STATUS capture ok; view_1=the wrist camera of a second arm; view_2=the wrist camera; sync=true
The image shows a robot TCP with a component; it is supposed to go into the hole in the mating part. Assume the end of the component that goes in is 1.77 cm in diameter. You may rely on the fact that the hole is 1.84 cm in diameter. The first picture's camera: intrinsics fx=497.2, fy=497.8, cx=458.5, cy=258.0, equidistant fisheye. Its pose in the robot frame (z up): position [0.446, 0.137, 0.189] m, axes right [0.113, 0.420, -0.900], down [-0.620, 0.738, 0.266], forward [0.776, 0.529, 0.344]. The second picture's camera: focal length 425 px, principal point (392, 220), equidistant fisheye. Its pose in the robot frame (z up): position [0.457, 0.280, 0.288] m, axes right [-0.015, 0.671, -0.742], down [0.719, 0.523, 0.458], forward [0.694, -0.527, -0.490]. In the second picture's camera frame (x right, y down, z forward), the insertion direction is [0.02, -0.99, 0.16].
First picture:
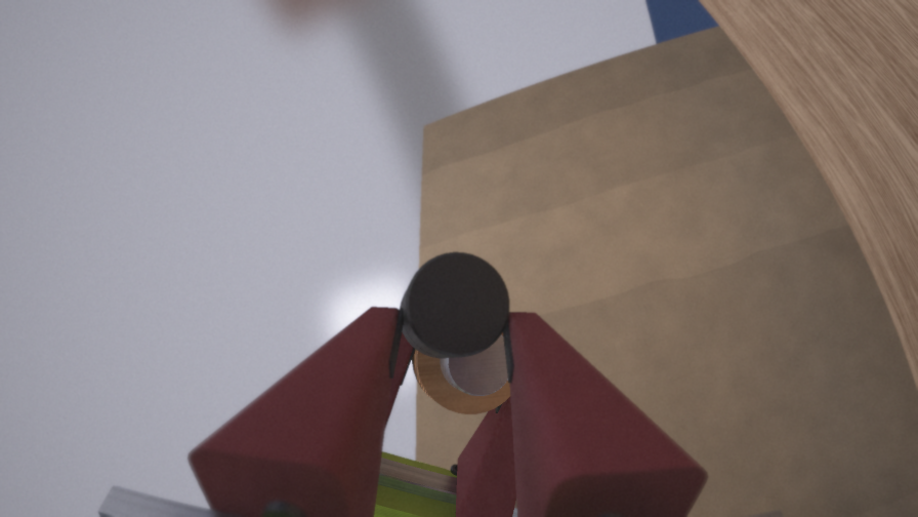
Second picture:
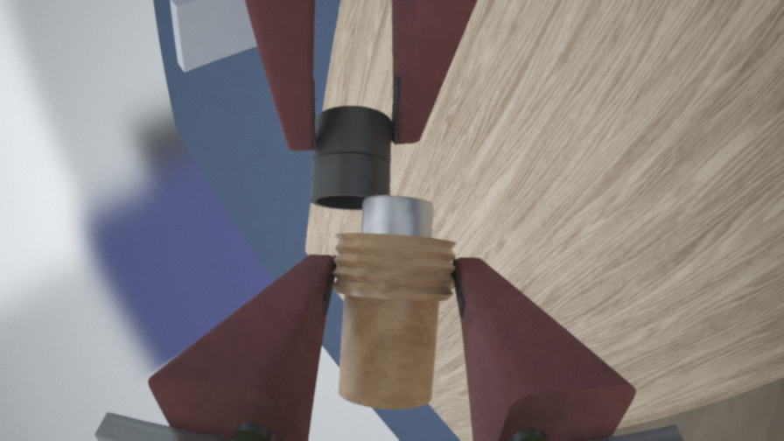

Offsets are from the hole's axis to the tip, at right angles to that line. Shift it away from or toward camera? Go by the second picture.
Away
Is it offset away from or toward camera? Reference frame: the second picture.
Toward
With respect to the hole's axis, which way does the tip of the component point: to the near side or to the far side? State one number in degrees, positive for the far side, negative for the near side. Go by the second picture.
-2
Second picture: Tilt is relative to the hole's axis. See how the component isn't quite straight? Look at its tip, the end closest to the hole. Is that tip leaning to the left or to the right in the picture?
Right
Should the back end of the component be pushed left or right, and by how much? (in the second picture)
Right, 3°
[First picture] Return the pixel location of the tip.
(481, 361)
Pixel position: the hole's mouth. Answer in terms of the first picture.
(442, 315)
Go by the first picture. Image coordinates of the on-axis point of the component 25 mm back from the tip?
(459, 357)
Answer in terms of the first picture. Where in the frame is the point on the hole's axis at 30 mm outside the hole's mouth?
(428, 324)
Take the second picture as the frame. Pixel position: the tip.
(398, 201)
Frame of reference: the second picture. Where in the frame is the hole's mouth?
(350, 203)
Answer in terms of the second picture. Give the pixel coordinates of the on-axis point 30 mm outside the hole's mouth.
(346, 315)
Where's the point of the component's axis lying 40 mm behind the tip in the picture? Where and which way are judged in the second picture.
(387, 362)
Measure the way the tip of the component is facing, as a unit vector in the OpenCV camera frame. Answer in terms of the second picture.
[0.07, -0.99, 0.12]
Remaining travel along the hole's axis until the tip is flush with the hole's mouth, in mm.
1.1 mm
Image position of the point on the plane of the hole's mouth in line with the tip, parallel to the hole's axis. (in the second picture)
(398, 197)
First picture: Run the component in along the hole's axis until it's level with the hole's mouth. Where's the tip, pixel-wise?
(482, 361)
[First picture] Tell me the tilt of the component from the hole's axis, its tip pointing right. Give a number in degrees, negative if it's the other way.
2
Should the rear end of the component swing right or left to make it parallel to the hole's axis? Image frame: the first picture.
right
